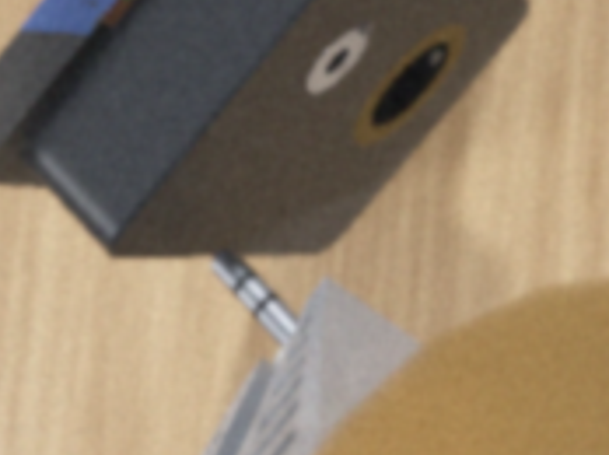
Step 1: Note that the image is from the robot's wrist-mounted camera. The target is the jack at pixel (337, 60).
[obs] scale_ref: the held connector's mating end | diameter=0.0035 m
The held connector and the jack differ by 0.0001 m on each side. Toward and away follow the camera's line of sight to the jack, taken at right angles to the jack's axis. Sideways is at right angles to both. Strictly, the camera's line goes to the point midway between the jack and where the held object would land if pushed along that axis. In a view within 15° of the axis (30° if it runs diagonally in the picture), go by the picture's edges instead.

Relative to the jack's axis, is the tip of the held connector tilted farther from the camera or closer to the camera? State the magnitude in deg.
farther, 6°
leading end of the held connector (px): [220, 256]
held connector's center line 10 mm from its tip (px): [278, 318]
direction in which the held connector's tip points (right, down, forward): [-0.66, -0.60, 0.46]
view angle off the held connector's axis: 66°
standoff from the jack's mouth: 3.4 mm
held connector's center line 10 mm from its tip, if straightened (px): [281, 320]
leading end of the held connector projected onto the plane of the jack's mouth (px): [199, 235]
